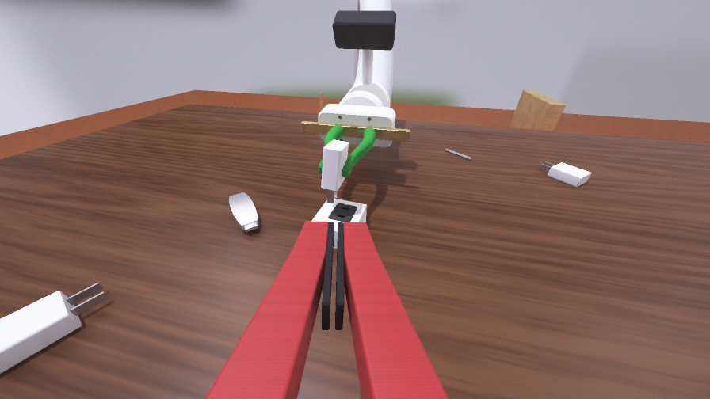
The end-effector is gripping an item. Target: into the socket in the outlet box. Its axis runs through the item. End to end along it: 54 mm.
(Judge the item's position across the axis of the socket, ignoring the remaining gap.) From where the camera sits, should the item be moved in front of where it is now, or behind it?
in front

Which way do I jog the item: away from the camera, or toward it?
toward

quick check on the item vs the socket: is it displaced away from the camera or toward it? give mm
away from the camera, 7.0 mm

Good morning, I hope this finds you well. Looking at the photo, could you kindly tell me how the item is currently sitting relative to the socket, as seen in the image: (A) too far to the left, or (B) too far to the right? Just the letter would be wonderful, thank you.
A

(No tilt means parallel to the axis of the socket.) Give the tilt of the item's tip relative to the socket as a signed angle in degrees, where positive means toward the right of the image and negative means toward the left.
-7°

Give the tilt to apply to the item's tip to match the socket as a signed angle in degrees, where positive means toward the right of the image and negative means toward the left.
+7°

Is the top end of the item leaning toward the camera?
No
